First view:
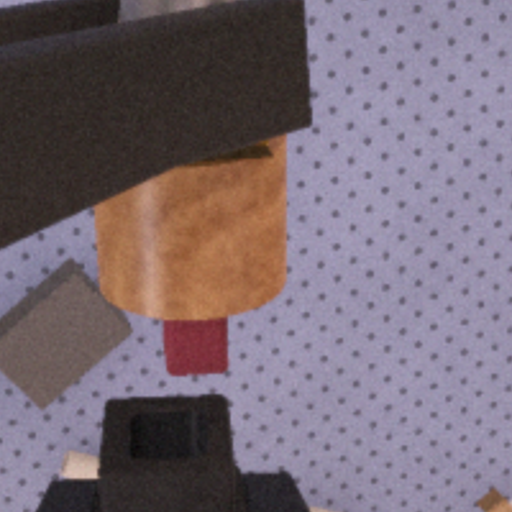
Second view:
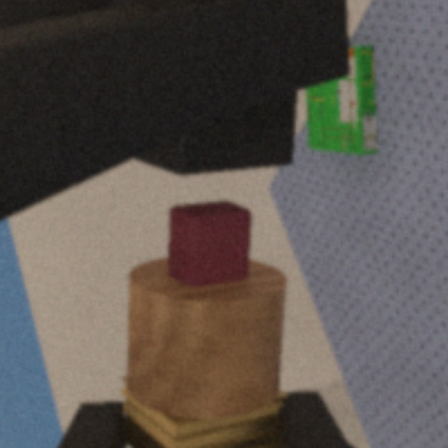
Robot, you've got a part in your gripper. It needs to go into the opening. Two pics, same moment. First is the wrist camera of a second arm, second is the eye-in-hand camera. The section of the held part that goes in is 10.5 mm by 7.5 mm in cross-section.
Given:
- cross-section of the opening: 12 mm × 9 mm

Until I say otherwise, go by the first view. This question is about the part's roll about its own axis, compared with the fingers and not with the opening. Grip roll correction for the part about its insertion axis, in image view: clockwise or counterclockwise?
counterclockwise

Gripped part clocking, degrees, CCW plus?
-30°

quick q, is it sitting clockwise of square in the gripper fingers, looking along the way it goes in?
yes

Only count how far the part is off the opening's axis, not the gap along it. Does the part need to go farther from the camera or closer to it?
Closer to the camera, by 4 mm.

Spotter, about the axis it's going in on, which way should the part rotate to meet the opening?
Clockwise

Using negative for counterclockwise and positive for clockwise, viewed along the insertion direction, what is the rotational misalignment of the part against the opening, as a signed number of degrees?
-3°

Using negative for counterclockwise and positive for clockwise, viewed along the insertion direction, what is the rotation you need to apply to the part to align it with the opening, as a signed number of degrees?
+3°

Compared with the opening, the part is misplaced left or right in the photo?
Right

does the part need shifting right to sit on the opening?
no
